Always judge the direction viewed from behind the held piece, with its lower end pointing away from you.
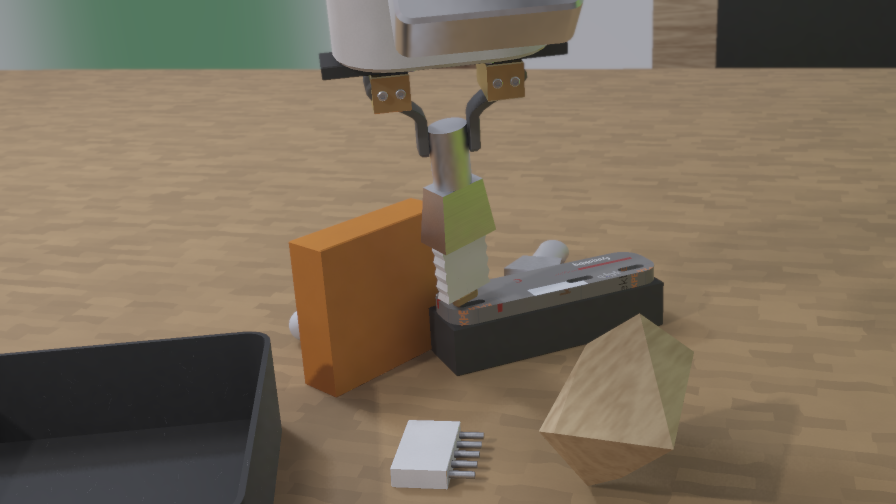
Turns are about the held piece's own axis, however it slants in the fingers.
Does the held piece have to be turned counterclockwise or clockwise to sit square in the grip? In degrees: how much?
clockwise, 30.7 degrees
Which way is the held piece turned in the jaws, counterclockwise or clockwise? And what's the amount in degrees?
counterclockwise, 30.7 degrees
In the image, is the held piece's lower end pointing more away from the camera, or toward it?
away
